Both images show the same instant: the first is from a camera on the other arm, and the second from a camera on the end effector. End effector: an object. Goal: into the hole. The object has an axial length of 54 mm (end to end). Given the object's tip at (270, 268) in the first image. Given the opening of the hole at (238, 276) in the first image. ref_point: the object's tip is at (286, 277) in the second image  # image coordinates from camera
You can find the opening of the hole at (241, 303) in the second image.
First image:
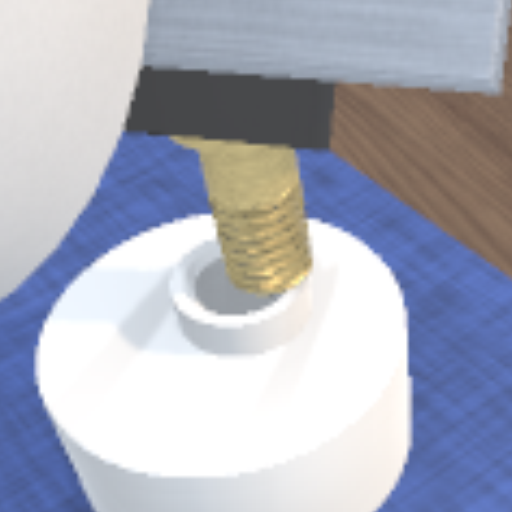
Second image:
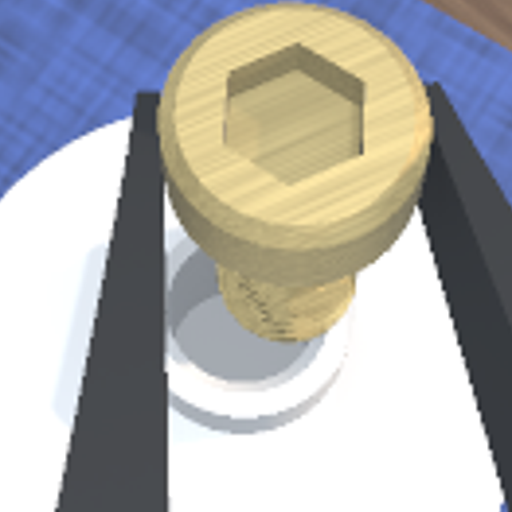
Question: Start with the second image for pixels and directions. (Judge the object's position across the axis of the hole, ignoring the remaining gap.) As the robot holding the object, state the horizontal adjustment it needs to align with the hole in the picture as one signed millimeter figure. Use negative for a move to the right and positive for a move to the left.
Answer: +6 mm
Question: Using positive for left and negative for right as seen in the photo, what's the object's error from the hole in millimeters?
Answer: -6 mm
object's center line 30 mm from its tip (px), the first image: (247, 152)
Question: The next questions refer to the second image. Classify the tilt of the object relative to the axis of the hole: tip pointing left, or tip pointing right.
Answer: right
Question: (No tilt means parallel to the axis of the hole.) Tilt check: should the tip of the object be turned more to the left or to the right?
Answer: left
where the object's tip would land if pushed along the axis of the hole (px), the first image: (270, 269)
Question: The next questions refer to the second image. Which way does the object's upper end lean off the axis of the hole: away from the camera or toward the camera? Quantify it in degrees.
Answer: away, 1°
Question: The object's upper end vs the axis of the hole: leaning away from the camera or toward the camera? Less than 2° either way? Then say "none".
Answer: none
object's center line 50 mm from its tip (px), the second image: (293, 127)
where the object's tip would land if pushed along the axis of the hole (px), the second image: (286, 278)
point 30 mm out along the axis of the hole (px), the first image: (214, 163)
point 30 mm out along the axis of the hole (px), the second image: (246, 229)
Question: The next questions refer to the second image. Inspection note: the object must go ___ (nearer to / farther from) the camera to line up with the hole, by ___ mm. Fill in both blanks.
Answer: Nearer to, 4 mm
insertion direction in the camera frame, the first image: [0.07, 0.64, 0.77]
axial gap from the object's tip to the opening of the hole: 0 mm
